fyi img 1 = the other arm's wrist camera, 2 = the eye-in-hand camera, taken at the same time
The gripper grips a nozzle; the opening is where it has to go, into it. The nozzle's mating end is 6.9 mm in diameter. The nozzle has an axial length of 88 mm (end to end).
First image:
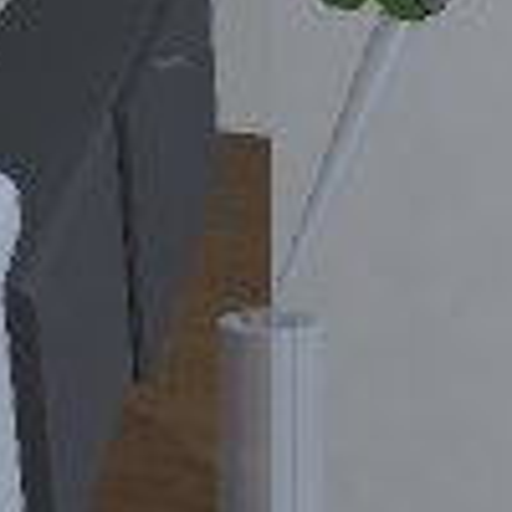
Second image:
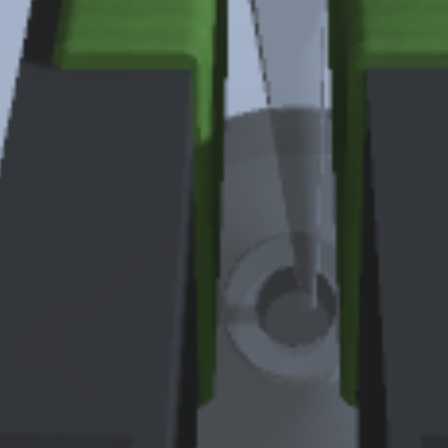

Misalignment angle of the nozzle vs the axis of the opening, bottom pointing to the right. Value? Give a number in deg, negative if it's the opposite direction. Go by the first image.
-24
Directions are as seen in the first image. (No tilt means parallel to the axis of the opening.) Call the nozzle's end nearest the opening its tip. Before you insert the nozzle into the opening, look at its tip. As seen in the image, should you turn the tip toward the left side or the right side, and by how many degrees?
The right side, 24 degrees
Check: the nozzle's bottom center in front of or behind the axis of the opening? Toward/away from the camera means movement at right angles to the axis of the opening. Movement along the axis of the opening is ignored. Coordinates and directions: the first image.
In front
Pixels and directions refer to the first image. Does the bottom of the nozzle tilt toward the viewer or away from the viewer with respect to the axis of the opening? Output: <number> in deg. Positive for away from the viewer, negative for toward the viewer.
-19
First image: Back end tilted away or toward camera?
away
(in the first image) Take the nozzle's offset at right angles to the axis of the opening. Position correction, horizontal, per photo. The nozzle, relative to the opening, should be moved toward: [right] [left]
Left
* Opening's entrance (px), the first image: [268, 320]
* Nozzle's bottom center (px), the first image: [273, 310]
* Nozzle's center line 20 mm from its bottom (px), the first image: [330, 178]
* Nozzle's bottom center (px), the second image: [308, 304]
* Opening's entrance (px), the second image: [295, 306]
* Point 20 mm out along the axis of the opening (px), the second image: [295, 296]
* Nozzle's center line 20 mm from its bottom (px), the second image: [300, 179]
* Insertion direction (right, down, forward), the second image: [0.08, 0.23, 0.97]
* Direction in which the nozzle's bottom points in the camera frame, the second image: [0.10, 0.69, 0.72]
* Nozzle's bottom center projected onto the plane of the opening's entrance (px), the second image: [308, 305]
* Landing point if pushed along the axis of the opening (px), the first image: [273, 321]
